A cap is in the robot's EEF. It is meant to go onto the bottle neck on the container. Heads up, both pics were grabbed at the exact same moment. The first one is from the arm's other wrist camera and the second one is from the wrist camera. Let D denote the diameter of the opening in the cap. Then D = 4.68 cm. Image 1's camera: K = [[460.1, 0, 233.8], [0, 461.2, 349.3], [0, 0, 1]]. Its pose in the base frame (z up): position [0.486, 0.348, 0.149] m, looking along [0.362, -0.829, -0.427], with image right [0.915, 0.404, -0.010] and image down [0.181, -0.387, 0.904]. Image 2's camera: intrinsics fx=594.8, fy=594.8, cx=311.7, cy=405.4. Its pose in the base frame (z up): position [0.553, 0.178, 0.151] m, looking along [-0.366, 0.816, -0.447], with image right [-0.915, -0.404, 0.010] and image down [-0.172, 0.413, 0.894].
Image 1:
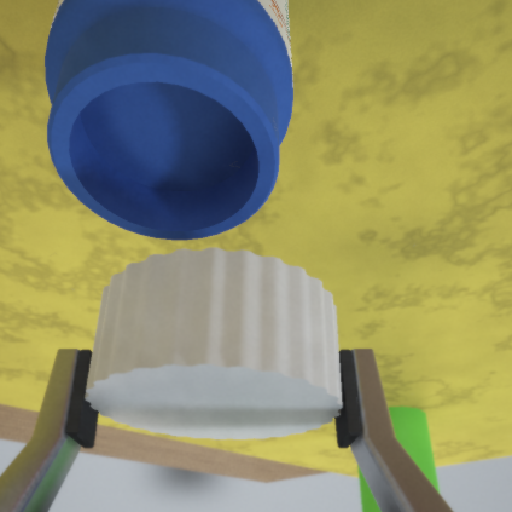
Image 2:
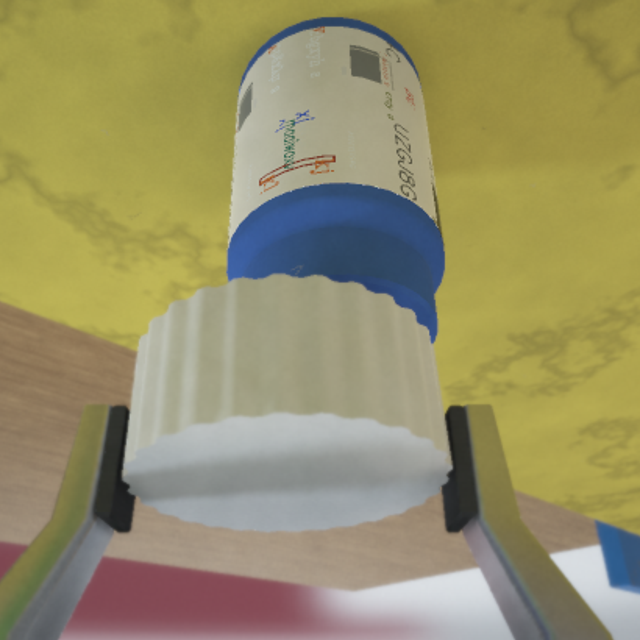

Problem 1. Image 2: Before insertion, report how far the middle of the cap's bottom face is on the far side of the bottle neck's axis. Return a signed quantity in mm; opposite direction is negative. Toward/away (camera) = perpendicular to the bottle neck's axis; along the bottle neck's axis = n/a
-22.9

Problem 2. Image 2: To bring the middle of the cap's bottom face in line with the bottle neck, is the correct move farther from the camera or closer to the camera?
Farther

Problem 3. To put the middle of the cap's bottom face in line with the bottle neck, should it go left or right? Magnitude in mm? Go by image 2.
10.1 mm right

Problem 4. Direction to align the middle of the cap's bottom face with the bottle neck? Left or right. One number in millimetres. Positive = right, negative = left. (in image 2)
10.1

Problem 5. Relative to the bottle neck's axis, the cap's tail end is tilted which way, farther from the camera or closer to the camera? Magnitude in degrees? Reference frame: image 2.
1.5 deg closer

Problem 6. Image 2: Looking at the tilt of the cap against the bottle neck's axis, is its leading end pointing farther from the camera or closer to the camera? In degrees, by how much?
1.5 deg farther

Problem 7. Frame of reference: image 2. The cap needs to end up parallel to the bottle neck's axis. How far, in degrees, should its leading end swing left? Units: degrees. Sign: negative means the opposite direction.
-1.4
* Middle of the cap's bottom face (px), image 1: (219, 317)
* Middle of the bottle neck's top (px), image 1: (166, 170)
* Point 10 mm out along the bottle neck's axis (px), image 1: (162, 209)
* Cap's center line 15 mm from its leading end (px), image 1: (215, 379)
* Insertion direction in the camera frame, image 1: [0.01, -0.90, 0.43]
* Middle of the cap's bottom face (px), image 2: (287, 370)
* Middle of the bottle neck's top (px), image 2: (337, 341)
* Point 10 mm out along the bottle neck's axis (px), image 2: (339, 379)
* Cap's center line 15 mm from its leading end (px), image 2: (288, 447)
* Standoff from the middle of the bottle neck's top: 20.5 mm
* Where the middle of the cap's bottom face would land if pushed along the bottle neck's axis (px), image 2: (288, 277)
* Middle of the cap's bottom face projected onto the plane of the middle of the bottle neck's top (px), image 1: (221, 243)
